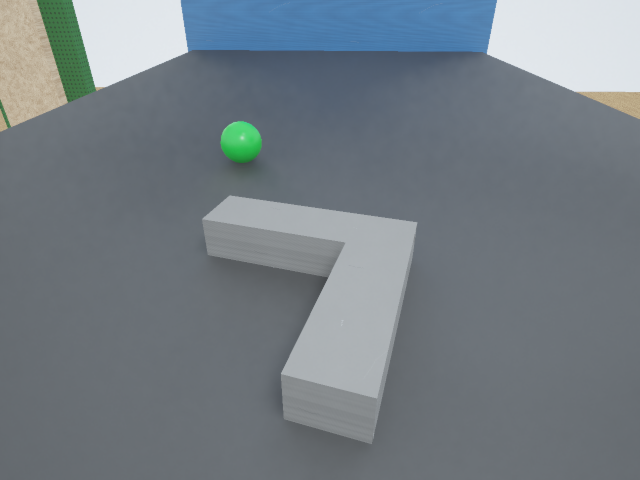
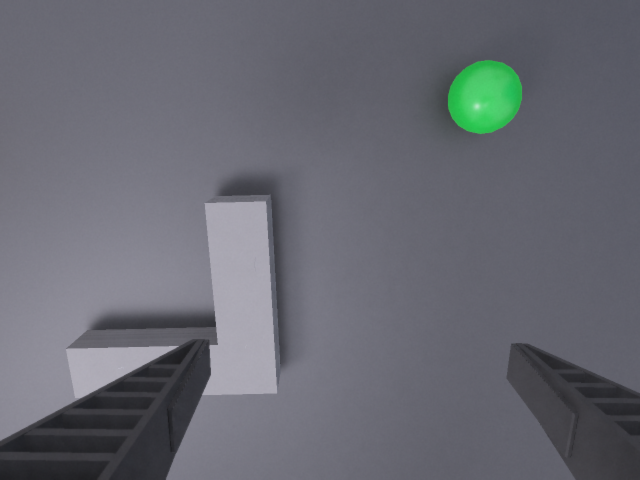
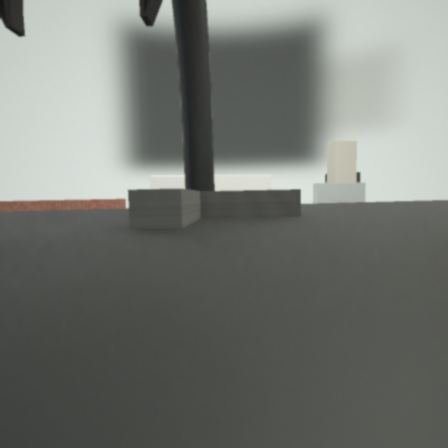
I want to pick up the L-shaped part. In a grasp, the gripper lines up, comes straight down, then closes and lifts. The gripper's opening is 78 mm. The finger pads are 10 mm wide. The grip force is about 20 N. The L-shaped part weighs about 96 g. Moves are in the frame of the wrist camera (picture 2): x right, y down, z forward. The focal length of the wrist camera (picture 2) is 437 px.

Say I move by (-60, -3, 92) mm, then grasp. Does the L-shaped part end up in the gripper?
No.

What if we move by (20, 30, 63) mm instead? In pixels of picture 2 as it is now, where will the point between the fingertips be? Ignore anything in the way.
(394, 389)

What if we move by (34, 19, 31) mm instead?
(451, 390)

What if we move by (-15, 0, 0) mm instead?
(301, 358)

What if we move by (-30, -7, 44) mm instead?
(266, 305)
